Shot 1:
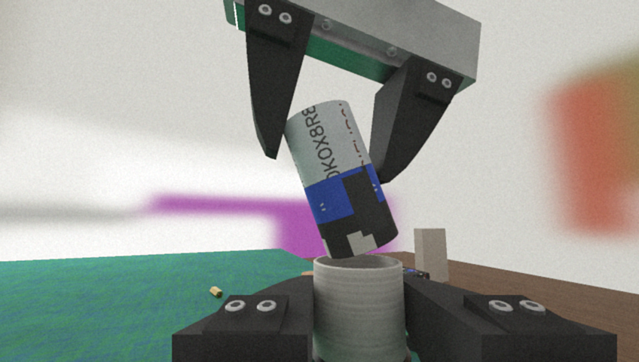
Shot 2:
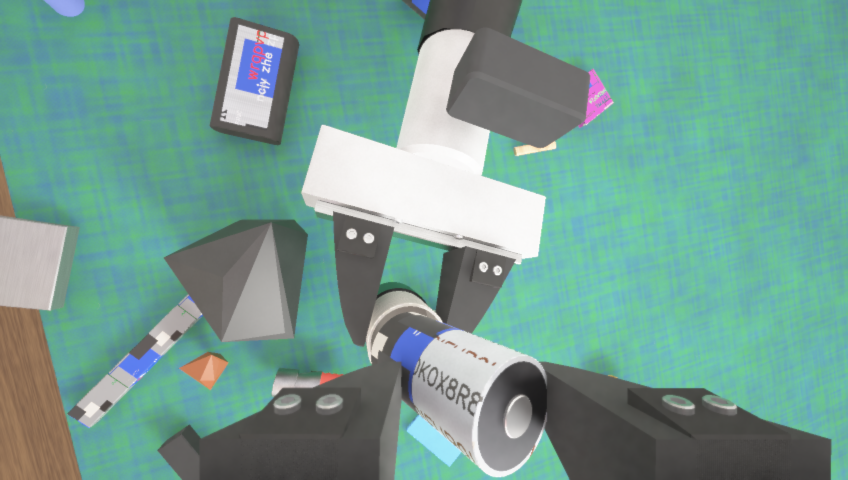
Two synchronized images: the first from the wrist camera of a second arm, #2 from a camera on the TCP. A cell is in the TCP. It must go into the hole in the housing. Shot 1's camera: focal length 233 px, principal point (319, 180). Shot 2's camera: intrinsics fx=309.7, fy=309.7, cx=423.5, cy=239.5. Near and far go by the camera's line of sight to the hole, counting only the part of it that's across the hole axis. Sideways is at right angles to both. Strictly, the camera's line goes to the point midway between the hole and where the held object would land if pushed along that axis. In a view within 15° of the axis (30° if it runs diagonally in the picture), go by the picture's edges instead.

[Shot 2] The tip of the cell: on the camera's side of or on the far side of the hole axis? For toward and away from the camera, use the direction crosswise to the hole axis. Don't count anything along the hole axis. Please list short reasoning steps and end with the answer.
Shot 2: leading end at (404, 349), hole at (408, 343)
Shot 1: leading end at (362, 243), hole at (356, 260)
Let g be the gap along the axis, d the offset away from shot 2's camera, and s the offset to the right in shot 2
s ≈ -2.6 mm
In shot 2 it looks 1.1 mm out along the axis: 0.37 g + 0.93 d + 0.02 s = 1.1
In shot 1 it looks 7.1 mm out along the axis: 0.99 g + 0.11 d - 0.13 s = 7.1
Solving: g = 7.0 mm, d = -1.5 mm
Answer: Camera's side
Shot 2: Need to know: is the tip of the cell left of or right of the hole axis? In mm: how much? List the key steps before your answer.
Leading end at (404, 349), hole at (408, 343)
Gap along the axis ≈ 7.1 mm
Pushed straight in, it lands at (402, 343)
Its miss has a component of 5.6 px left
Scale that way ≈ 2.18 px/mm
Offset = 5.6 / 2.18 = 2.6 mm
Answer: Left, 2.6 mm
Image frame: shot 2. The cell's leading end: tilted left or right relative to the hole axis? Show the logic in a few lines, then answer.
Leading end at (404, 349)
50 mm back along its center line: (487, 397)
If it were straight, that would be at (434, 410)
The difference has a component of 53.9 px right
At about 3.38 px/mm, that's 53.9 / 3.38 = 15.9 mm
Its rear end leans asin(15.9 / 50) = 19° that way, so its leading end points left
Answer: Left
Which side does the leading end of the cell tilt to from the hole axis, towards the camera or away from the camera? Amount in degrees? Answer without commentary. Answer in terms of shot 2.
Towards, 10 deg
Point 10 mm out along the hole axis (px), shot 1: (356, 236)
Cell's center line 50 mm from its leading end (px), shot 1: (323, 140)
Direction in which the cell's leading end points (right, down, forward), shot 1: [0.35, 0.94, -0.06]
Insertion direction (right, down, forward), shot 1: [0.00, 0.99, -0.15]
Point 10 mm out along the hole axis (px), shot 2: (412, 351)
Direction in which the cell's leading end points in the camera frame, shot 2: [-0.57, -0.01, 0.82]
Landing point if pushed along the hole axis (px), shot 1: (363, 259)
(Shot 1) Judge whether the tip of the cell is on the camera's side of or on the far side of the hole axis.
Far side
